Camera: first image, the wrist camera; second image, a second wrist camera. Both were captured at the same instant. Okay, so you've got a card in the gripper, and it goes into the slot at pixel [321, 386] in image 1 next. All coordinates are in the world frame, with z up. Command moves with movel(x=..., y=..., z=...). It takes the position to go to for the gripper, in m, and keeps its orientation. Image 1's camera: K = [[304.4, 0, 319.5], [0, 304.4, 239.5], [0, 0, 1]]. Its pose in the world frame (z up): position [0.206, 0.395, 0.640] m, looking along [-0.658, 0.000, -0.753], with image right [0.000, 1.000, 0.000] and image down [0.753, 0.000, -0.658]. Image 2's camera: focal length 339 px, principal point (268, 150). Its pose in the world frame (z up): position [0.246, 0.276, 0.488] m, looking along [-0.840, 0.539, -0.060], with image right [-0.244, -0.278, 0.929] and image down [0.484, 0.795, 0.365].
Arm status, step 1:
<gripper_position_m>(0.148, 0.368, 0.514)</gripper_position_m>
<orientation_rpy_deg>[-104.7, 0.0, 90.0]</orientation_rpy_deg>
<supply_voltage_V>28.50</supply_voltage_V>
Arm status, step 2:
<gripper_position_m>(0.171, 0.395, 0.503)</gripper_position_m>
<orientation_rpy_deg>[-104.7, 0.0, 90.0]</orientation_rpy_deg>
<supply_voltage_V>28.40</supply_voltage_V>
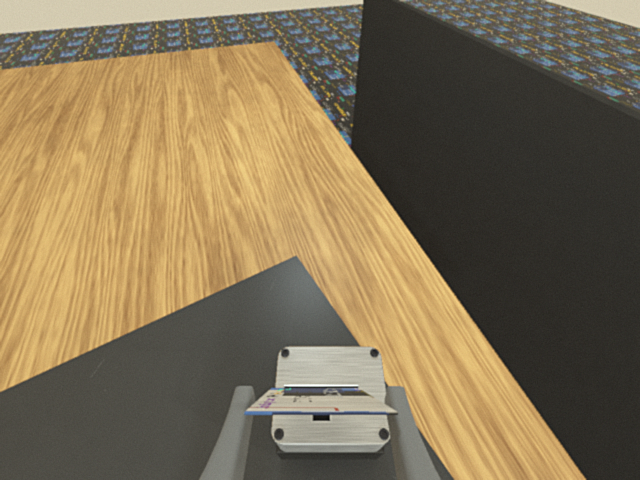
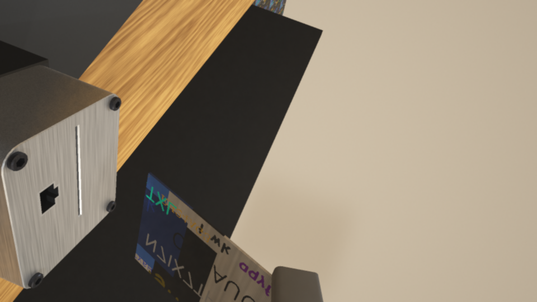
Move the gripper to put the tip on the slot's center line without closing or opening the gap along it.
movel(x=0.159, y=0.398, z=0.503)
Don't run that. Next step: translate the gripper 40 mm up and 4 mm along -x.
movel(x=0.167, y=0.395, z=0.543)
